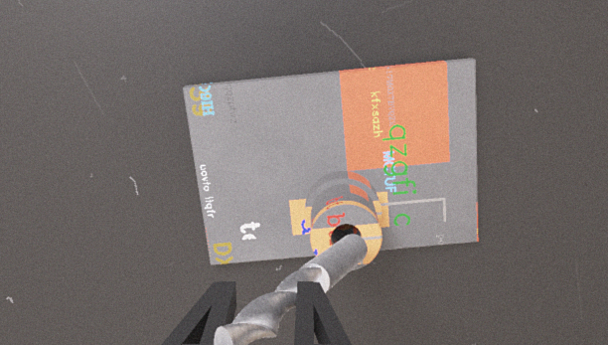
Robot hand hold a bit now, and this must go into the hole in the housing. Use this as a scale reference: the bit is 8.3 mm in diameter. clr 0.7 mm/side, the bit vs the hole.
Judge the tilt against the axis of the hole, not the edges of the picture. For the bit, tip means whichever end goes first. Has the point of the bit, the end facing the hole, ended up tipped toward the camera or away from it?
Away from it

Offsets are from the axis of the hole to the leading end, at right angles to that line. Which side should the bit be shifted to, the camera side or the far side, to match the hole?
The far side, 2 mm.

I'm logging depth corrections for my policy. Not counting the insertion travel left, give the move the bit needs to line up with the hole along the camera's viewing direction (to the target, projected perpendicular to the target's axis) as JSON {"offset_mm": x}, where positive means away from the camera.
{"offset_mm": 2}

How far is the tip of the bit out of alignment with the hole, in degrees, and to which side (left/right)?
17 degrees, right

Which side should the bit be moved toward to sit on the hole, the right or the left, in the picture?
left
